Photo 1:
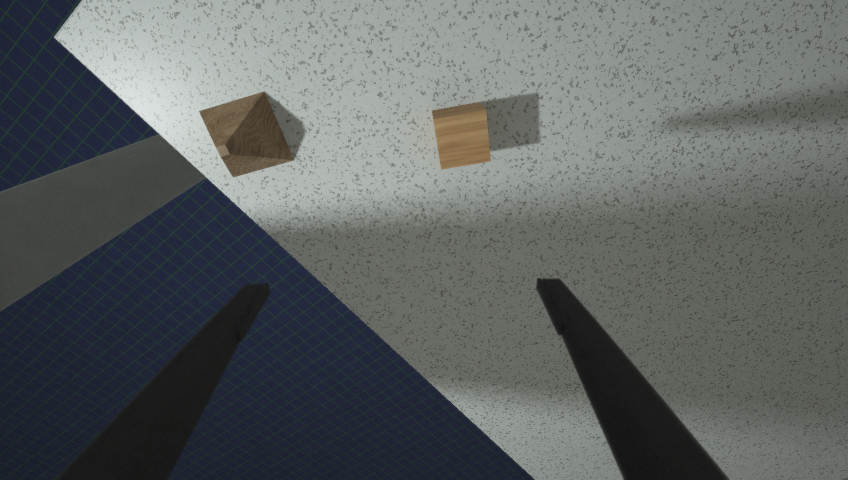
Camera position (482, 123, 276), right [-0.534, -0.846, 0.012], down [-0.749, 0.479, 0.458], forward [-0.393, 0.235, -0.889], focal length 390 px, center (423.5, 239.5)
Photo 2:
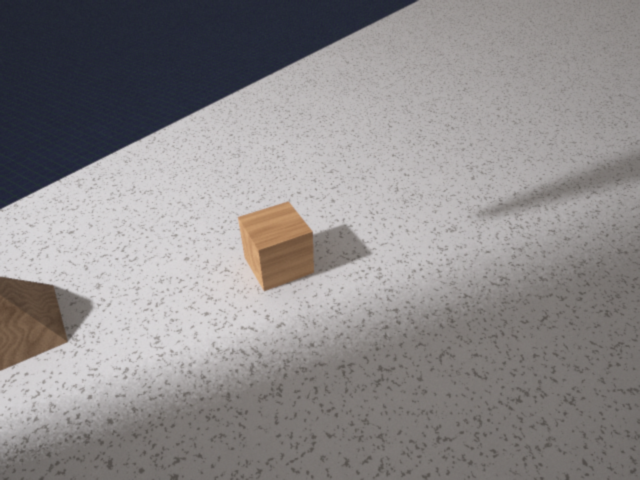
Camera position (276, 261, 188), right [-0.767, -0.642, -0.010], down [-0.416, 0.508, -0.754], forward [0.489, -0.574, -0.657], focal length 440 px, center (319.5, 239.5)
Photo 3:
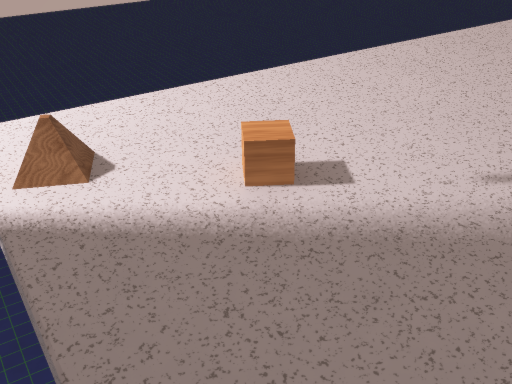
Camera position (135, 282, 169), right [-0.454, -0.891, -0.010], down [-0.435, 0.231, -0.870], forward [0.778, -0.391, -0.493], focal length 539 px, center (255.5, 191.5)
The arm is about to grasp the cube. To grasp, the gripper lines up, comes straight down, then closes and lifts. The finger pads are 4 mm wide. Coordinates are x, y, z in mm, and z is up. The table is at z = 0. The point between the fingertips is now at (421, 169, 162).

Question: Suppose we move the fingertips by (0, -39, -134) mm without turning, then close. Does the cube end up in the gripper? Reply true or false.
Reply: true

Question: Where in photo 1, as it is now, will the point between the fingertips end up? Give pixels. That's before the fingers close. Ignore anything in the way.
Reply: (462, 138)

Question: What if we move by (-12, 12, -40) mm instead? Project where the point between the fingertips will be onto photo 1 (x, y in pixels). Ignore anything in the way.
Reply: (398, 267)

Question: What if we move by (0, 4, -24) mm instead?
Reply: (396, 257)

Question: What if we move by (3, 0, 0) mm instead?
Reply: (398, 279)

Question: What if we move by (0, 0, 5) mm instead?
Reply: (402, 293)
